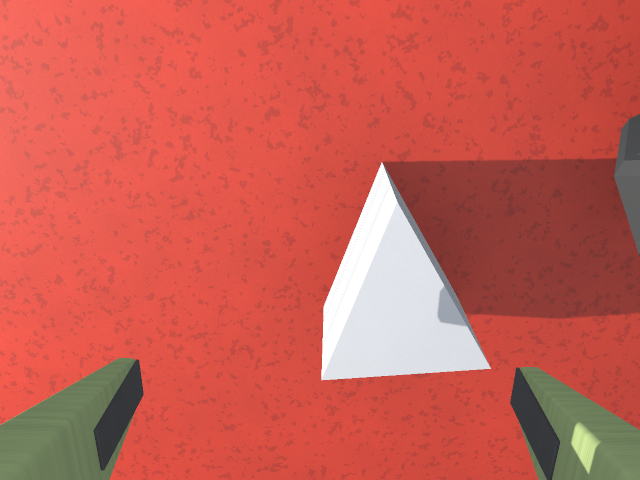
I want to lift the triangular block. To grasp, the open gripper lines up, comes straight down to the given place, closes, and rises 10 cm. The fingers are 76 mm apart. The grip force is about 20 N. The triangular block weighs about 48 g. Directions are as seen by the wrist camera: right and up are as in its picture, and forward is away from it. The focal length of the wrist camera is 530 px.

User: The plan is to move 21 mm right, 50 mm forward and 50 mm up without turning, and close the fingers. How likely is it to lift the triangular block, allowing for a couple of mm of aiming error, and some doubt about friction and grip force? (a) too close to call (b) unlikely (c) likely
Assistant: a

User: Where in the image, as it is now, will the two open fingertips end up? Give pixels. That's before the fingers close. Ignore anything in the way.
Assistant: (269, 166) and (524, 170)

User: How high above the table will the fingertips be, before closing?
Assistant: 14 mm
